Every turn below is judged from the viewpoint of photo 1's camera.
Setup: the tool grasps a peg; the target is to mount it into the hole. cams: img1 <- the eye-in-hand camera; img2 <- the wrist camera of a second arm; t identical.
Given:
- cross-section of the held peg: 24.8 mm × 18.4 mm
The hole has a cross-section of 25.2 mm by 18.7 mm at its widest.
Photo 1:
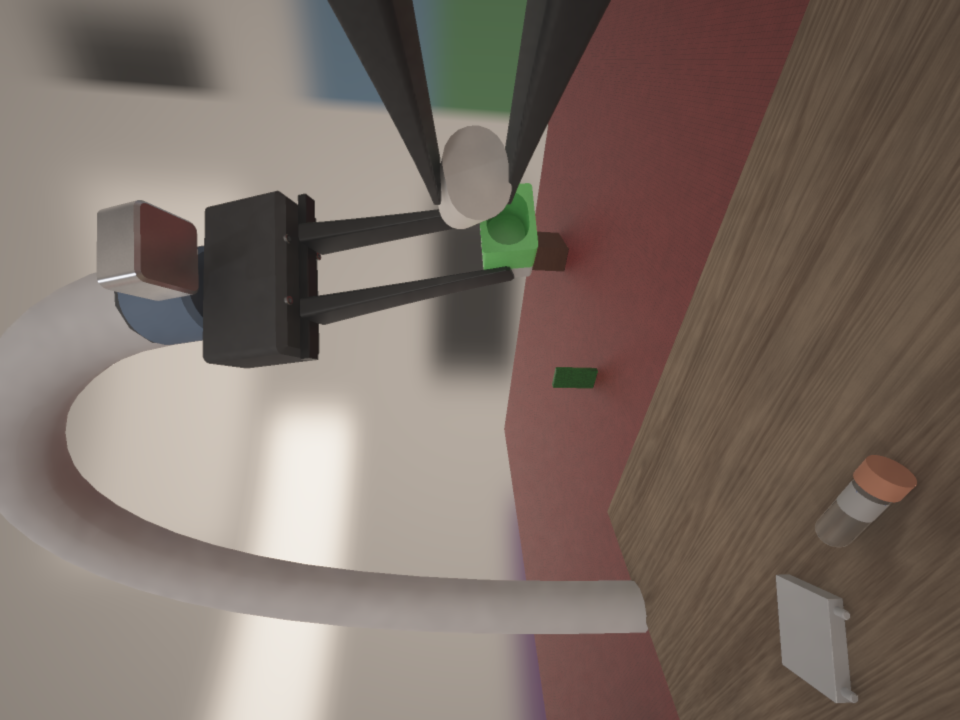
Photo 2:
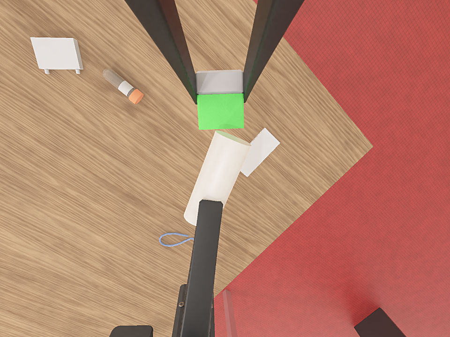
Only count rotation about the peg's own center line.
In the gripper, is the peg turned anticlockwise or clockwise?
Anticlockwise

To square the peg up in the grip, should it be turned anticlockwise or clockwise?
Clockwise
